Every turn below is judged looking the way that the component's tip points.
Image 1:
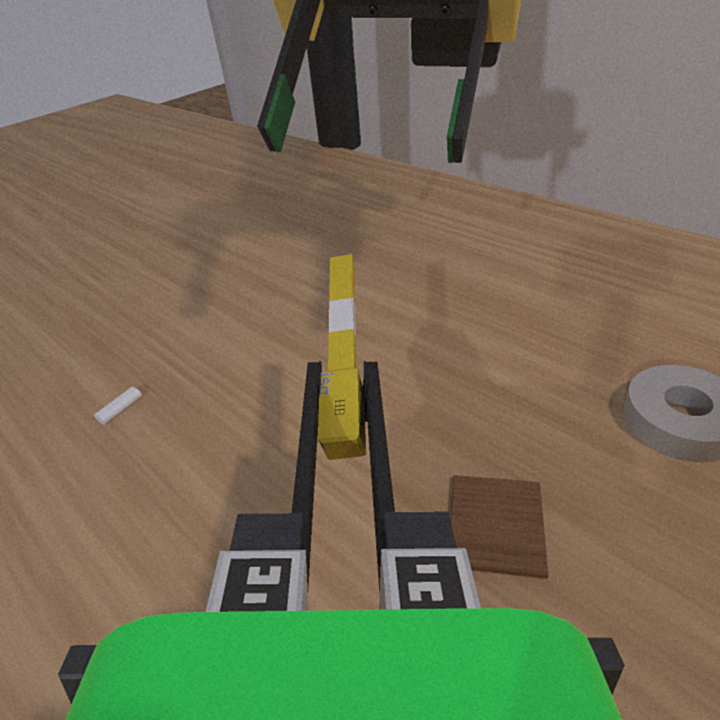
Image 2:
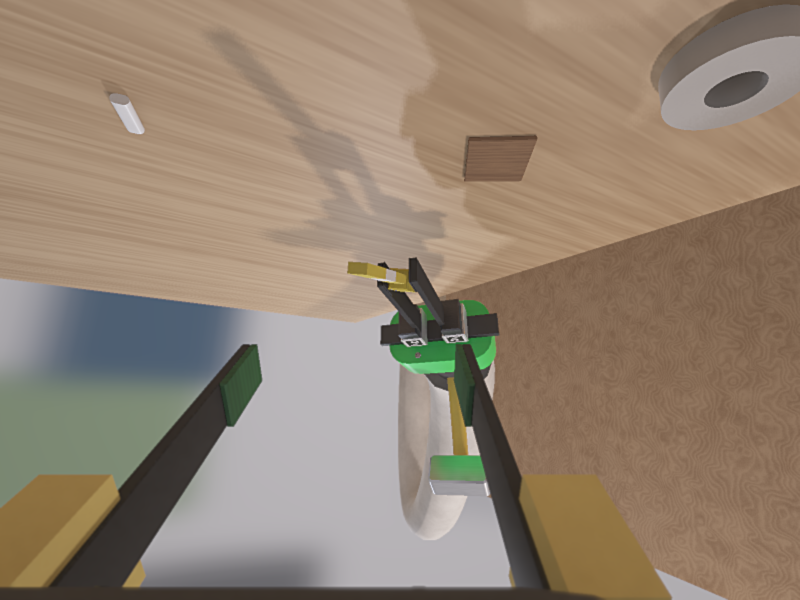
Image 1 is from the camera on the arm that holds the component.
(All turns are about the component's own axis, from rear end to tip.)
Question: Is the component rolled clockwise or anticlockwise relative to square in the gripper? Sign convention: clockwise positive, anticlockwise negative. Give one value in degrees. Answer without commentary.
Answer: -12
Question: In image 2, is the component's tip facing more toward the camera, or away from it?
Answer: Toward
